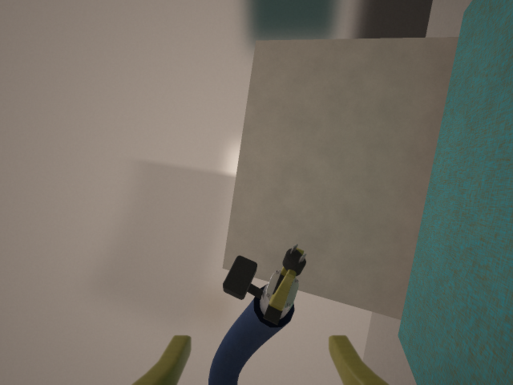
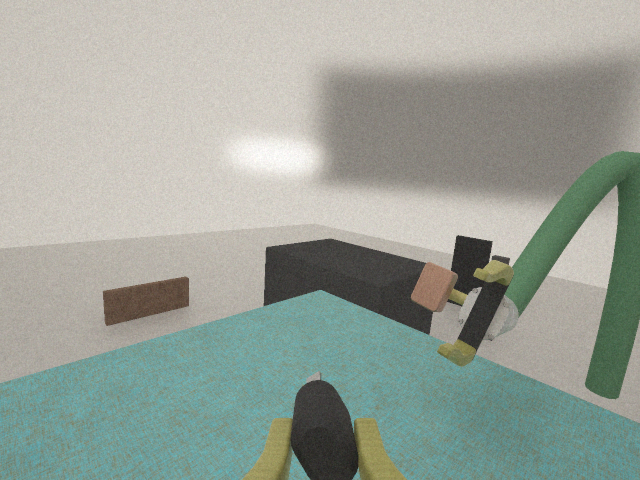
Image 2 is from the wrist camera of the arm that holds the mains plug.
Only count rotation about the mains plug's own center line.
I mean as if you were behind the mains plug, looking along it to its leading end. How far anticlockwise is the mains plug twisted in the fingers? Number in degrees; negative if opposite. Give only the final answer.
30
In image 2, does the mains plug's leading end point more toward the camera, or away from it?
Away
